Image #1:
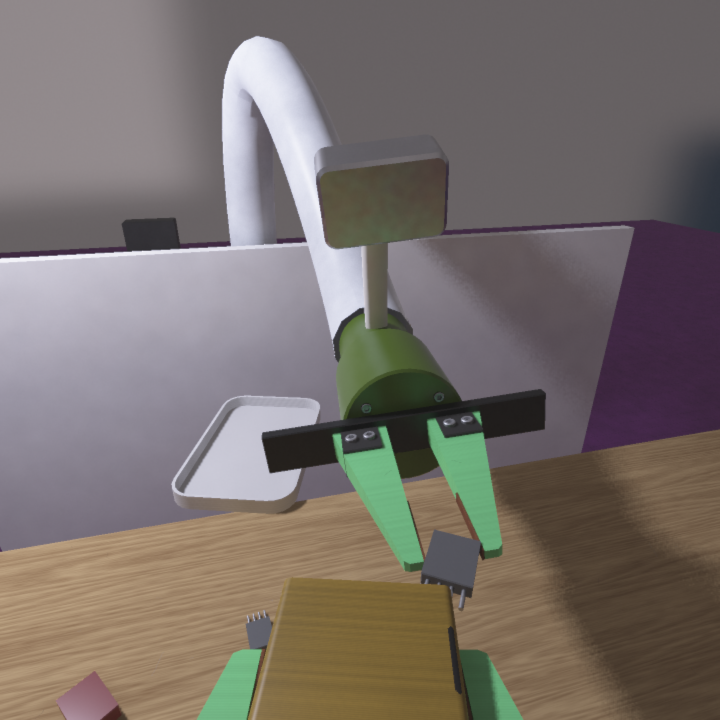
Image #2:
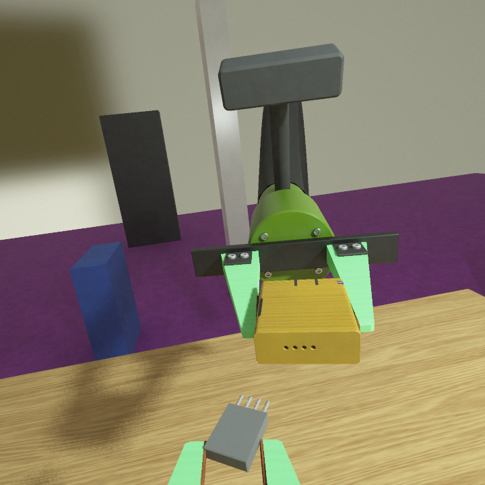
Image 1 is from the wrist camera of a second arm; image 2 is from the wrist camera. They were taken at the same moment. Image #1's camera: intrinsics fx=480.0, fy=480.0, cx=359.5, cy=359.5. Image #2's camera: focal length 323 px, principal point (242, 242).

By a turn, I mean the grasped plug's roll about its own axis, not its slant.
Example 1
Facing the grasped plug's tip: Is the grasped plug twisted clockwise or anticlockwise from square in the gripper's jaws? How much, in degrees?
clockwise, 8°
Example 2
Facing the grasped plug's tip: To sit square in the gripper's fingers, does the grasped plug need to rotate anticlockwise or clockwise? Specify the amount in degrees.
anticlockwise, 8°
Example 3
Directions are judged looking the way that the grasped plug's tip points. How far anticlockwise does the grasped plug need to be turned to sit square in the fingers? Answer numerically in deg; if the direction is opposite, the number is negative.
-8
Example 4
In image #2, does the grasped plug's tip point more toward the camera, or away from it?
away
